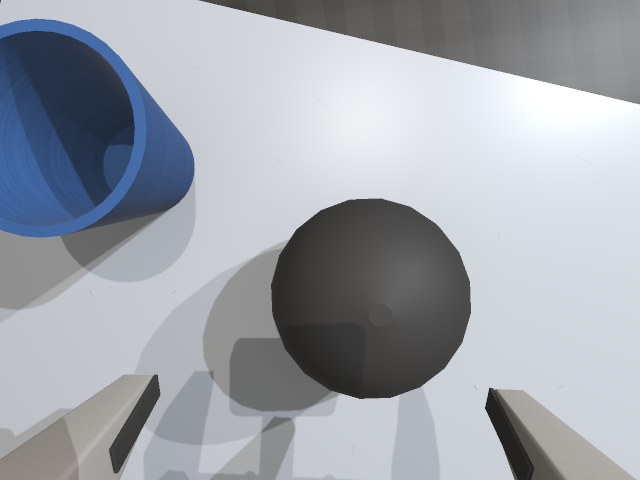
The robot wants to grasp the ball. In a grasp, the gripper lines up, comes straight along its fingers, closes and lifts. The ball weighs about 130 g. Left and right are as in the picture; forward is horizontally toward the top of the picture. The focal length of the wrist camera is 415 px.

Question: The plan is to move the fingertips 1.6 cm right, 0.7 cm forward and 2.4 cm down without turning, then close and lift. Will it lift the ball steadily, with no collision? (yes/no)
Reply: no

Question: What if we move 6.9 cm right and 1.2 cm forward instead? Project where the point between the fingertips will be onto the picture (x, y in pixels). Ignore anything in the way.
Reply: (590, 347)

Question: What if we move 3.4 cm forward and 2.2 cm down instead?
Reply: (322, 254)
